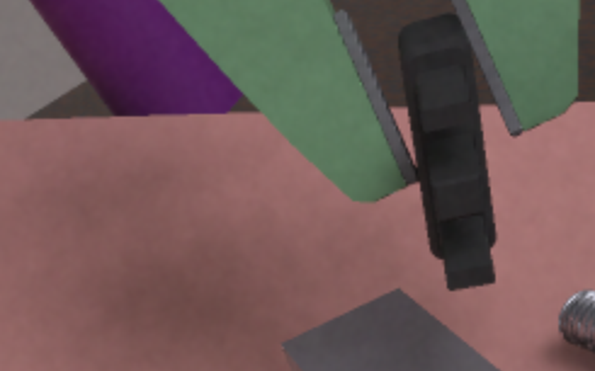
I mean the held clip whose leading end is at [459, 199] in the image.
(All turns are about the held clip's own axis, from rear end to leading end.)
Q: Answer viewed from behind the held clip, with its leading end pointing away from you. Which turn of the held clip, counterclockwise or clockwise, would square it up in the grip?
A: Clockwise
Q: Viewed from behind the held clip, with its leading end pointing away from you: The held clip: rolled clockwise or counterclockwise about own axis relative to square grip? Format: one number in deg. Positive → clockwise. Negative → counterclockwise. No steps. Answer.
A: -14.7
